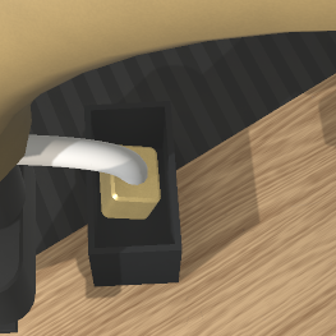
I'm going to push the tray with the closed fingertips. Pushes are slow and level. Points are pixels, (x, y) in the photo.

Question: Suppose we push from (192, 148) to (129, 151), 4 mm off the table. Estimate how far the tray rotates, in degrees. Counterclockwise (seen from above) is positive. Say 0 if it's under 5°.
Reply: 33
